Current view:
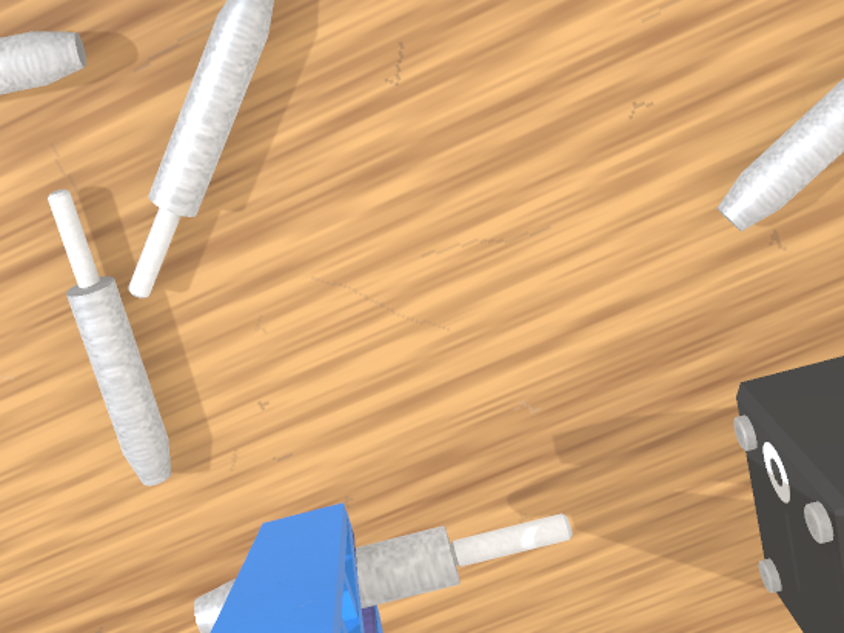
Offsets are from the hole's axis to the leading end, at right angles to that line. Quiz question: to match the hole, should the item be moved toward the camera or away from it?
Toward it
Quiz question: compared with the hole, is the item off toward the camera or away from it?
Away from it
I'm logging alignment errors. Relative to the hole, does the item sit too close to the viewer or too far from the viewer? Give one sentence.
It sits too far from the viewer.
